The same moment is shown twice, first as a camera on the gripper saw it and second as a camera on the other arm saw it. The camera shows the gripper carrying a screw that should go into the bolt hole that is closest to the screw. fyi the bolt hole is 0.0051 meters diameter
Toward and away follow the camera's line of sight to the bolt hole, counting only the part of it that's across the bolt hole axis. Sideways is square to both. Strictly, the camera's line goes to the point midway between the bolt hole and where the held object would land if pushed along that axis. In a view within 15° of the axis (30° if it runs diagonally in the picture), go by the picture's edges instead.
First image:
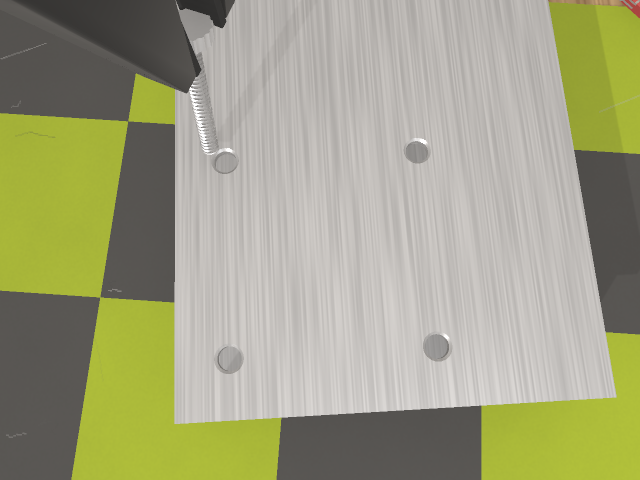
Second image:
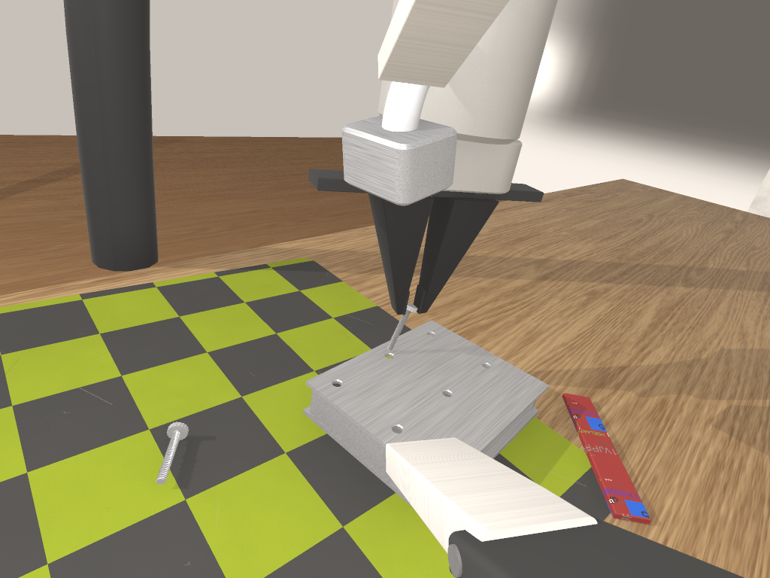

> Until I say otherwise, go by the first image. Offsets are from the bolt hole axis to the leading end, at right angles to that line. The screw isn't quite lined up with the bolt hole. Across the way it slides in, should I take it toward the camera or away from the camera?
toward
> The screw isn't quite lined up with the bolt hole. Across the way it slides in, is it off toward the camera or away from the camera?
away
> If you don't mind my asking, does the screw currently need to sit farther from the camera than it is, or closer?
closer
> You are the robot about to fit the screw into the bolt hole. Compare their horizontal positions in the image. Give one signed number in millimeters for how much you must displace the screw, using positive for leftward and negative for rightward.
-1.7 mm
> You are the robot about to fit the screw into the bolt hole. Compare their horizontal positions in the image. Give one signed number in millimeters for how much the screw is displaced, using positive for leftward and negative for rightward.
+1.7 mm
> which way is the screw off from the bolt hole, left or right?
left
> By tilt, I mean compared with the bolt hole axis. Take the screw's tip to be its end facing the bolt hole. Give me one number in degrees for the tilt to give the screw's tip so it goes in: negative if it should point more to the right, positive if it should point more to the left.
-11°
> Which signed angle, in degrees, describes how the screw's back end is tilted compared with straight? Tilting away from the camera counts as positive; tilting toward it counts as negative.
+18°
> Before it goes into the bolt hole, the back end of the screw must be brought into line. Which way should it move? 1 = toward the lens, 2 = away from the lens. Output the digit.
1
